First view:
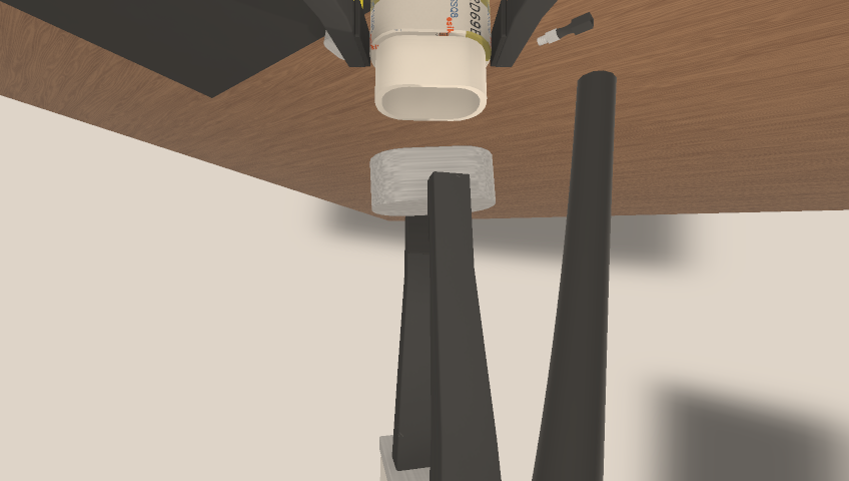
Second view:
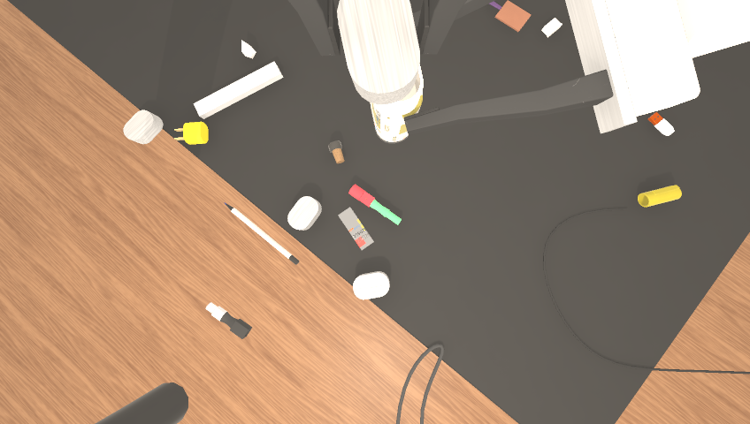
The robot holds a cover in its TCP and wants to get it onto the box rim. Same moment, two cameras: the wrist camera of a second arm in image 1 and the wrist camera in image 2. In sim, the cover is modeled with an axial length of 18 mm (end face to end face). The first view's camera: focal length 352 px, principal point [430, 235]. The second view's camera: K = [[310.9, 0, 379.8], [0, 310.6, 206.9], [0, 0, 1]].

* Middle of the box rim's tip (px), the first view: [430, 104]
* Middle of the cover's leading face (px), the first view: [430, 160]
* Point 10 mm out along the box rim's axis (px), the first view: [431, 129]
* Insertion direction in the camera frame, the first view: [-0.01, -0.99, 0.16]
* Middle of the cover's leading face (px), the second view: [380, 54]
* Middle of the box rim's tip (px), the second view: [396, 67]
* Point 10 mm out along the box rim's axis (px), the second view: [397, 58]
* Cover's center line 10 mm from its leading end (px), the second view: [379, 44]
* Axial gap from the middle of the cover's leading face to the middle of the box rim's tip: 18.4 mm
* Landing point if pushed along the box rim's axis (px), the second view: [380, 71]
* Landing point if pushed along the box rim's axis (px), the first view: [430, 116]

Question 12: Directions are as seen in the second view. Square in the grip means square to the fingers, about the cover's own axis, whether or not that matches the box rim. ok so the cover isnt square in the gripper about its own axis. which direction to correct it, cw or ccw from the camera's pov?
cw

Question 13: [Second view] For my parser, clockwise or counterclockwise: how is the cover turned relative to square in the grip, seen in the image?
counterclockwise

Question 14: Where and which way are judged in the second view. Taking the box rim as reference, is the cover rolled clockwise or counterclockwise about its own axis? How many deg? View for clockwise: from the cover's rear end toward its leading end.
0.3° clockwise

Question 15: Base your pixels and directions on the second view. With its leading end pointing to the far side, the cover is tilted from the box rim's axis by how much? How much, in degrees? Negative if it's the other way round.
3.6

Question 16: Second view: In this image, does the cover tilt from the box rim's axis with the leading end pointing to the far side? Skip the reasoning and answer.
Yes

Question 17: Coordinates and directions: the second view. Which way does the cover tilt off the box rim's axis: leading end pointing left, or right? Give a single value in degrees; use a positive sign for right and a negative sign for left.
1.8

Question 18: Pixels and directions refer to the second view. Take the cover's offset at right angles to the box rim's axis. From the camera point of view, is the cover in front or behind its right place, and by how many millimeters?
In front, 2.6 mm

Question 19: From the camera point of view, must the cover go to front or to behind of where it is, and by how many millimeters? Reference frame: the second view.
To behind, 2.6 mm

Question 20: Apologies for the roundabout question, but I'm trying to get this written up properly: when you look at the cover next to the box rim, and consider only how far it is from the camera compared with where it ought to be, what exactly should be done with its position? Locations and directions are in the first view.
Move it closer to the camera

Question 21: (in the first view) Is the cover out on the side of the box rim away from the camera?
Yes
